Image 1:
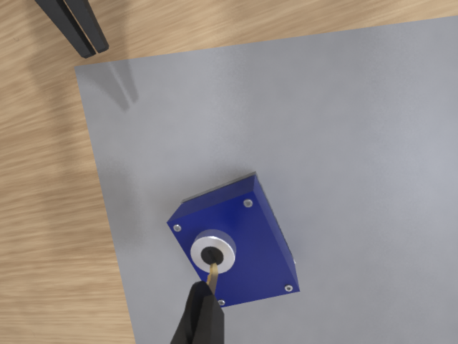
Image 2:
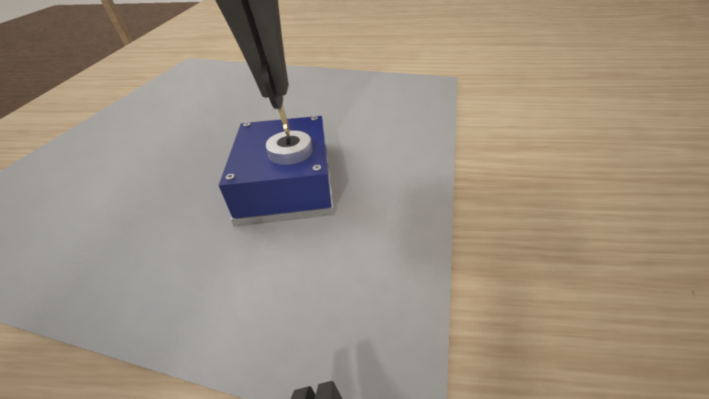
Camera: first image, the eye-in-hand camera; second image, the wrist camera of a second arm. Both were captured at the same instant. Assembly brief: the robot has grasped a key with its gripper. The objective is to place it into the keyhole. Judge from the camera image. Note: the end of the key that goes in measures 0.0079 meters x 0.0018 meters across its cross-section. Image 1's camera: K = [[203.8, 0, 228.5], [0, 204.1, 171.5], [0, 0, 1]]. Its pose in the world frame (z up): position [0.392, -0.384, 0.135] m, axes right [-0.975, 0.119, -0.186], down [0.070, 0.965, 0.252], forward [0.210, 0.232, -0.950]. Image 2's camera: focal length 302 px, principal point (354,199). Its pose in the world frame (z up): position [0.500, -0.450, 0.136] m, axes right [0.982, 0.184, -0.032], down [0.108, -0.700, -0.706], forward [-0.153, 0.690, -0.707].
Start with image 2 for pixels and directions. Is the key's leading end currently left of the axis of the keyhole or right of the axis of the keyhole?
Right
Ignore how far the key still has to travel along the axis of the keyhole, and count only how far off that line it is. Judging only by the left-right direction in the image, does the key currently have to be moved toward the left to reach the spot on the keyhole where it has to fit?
Yes
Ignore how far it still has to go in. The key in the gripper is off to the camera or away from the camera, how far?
Away from the camera, 4.9 mm.
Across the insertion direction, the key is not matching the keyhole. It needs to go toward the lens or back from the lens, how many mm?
Toward the lens, 4.9 mm.
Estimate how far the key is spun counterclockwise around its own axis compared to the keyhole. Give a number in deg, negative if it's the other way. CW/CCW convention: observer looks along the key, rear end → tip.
-3
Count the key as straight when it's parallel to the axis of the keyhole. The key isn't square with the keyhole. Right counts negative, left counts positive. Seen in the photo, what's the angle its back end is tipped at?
4°
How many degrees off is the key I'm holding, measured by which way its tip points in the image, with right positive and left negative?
4°
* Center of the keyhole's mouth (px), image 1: (212,256)
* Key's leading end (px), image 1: (215,264)
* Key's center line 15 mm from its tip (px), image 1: (210,285)
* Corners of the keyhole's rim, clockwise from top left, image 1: (207,250), (210,249), (217,261), (213,262)
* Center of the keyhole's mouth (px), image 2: (288,141)
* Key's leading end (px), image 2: (288,134)
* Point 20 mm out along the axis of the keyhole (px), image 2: (281,109)
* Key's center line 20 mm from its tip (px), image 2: (279,103)
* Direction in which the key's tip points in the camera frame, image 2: [0.12, 0.75, 0.66]
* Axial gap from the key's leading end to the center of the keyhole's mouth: 1.5 mm
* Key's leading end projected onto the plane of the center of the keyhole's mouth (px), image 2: (289,137)
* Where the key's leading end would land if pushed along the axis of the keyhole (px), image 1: (215,262)
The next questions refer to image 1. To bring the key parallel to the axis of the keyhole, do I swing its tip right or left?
Right
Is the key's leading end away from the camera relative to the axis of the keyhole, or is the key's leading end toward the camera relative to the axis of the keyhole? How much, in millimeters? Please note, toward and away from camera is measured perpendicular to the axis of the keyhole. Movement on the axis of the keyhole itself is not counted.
3.9 mm away
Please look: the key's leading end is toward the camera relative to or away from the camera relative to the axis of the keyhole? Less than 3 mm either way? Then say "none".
Away
